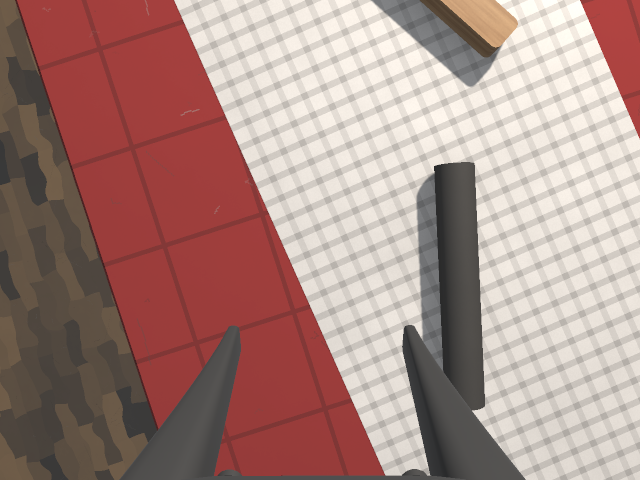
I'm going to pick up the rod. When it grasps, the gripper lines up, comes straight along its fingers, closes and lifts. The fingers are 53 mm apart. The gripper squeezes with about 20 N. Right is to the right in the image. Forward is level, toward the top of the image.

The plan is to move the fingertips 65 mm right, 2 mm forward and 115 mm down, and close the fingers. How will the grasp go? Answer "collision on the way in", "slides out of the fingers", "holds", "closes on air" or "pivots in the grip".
holds

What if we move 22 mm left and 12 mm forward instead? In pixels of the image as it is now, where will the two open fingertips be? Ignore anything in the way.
[172, 300] and [335, 299]

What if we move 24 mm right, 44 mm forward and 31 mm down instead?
[314, 207] and [452, 206]

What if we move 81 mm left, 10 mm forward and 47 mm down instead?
[65, 290] and [192, 289]

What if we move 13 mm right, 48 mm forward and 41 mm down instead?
[287, 198] and [418, 197]
